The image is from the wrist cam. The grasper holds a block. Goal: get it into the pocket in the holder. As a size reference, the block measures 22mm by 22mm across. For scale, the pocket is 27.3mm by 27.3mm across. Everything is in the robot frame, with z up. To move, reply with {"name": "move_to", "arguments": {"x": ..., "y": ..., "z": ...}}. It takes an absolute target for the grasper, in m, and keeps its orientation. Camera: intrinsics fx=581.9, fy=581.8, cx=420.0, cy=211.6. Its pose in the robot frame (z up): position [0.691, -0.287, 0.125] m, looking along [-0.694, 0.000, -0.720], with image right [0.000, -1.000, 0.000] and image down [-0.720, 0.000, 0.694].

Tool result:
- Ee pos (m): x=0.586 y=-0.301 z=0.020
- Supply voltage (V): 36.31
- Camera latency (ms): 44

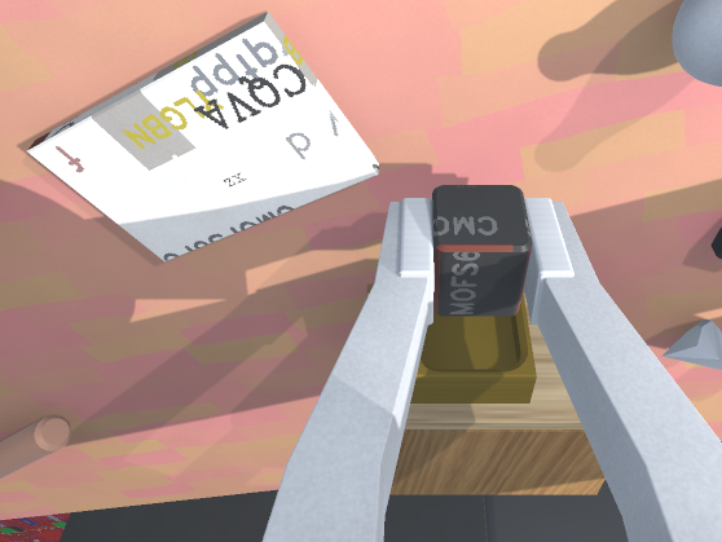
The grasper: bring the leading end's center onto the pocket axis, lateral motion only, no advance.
{"name": "move_to", "arguments": {"x": 0.586, "y": -0.301, "z": 0.021}}

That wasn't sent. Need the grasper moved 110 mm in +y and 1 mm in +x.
{"name": "move_to", "arguments": {"x": 0.587, "y": -0.191, "z": 0.020}}
